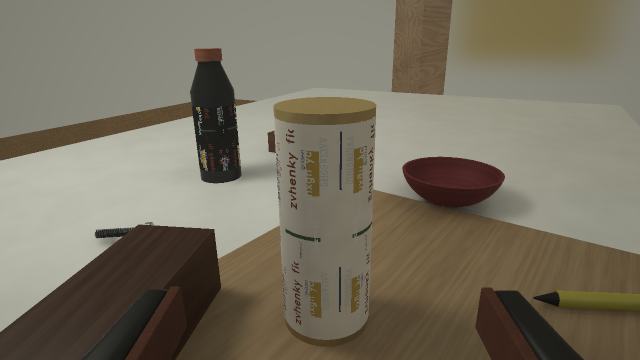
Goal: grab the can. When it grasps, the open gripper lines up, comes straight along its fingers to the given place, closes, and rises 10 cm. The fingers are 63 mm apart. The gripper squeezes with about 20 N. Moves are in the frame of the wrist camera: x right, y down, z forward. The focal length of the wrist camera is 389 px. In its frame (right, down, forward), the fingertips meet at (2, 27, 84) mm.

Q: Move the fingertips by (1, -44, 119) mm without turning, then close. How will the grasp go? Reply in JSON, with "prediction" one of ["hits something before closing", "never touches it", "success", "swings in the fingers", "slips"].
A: {"prediction": "success"}

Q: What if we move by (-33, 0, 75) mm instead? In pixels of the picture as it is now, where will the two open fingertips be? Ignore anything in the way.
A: (168, 246) and (321, 246)
